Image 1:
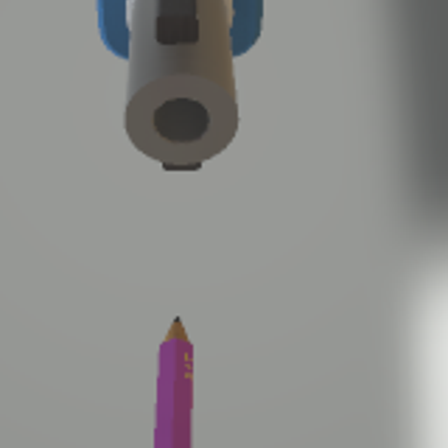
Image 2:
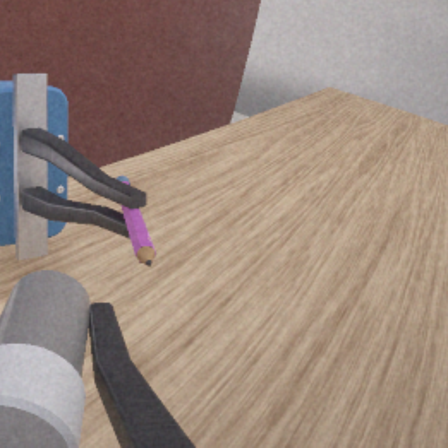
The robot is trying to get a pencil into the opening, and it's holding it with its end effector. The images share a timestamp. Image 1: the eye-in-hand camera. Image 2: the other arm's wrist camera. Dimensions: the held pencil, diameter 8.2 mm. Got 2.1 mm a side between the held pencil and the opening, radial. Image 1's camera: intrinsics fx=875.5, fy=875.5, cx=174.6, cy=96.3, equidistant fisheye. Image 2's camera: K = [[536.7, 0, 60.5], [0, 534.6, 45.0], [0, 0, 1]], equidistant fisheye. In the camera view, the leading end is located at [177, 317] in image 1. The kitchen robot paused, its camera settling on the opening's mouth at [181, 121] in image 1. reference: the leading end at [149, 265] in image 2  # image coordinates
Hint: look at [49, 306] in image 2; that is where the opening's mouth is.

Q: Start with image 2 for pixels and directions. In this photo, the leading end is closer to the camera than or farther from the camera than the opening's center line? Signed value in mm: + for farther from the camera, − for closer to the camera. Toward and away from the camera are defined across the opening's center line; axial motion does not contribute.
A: -3.8

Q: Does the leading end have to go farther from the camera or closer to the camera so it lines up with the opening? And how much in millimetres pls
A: 3.8 mm farther

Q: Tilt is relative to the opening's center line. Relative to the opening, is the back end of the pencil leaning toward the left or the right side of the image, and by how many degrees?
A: Toward the left side, 5 degrees

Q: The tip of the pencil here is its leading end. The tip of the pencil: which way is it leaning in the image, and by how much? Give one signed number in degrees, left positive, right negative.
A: -5°

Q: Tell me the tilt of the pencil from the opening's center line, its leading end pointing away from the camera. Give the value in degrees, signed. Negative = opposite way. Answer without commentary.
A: 1

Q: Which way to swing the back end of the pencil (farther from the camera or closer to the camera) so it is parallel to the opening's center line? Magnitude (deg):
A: 1° farther
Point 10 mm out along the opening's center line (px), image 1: [182, 150]
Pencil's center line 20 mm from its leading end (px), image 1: [175, 386]
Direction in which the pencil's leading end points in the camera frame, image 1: [0.03, -0.52, 0.86]
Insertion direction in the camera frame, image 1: [-0.01, -0.59, 0.80]
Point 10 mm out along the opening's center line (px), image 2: [53, 292]
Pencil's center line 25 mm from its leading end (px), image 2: [141, 239]
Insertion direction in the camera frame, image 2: [-0.11, 0.00, -0.99]
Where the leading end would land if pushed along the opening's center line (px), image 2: [153, 303]
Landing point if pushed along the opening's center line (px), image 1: [176, 223]

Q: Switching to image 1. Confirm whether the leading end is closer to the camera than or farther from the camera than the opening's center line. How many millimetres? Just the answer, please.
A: 31.8 mm farther

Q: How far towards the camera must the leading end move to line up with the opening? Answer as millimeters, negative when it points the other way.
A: 31.8
